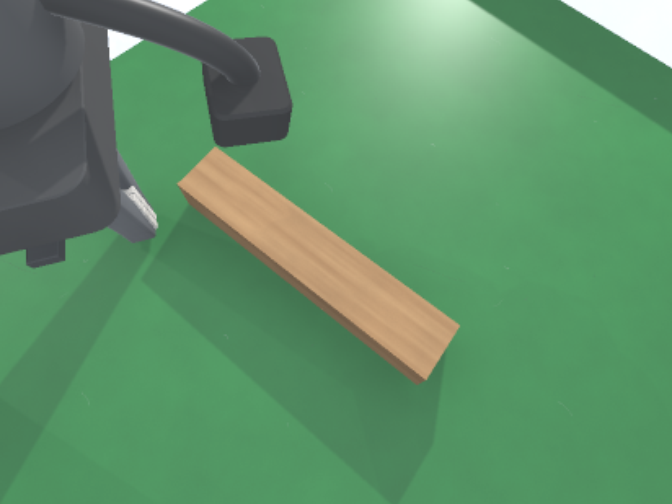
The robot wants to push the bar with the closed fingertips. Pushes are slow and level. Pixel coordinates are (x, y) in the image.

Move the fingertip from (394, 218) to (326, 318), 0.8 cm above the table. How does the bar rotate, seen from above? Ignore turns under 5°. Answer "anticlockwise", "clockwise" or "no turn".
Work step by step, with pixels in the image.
In the image, it goes mostly down.
The center of mass is at (309, 257).
The push's line passes right of the center of mass.
Pushing down, right of the center of mass, turns it clockwise.
Answer: clockwise
